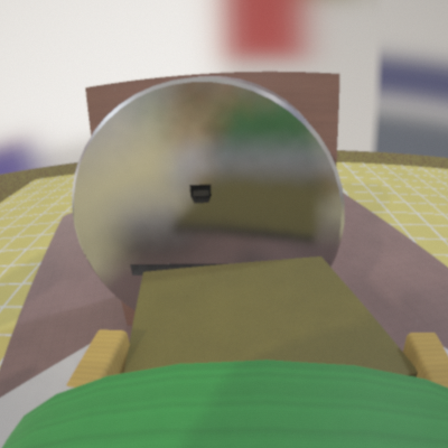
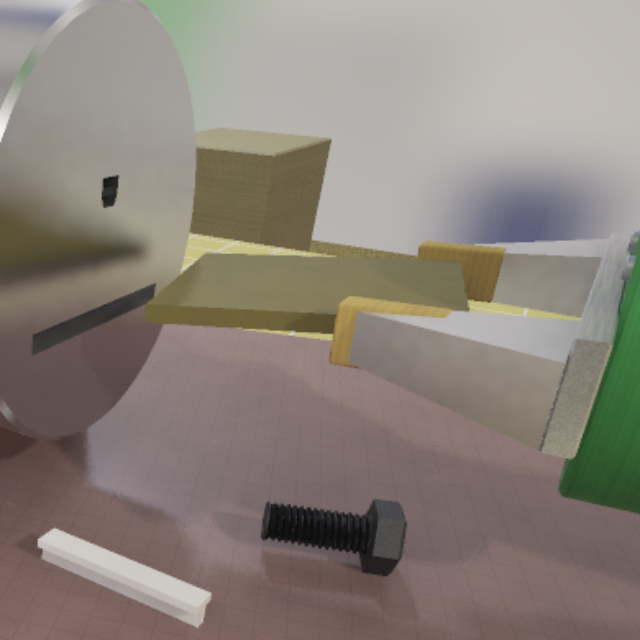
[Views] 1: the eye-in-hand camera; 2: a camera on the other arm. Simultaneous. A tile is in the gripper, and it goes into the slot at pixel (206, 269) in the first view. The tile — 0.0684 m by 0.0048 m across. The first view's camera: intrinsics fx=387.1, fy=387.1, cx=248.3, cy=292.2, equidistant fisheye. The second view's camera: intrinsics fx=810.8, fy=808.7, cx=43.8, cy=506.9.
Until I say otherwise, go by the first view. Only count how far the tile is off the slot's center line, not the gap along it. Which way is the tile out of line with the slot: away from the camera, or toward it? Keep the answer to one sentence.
It is out of line toward the camera.

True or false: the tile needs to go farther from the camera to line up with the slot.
True

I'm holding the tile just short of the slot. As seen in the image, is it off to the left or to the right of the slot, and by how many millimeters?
To the right, 10.9 mm

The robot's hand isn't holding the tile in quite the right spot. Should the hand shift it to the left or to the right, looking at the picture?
It should shift it to the left.

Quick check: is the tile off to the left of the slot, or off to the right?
It's off to the right.

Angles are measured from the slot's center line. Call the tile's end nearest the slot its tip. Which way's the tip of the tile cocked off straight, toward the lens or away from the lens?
Away

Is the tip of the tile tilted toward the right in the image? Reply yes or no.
no

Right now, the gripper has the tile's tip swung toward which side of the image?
Left

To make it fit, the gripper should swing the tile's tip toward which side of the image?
Right
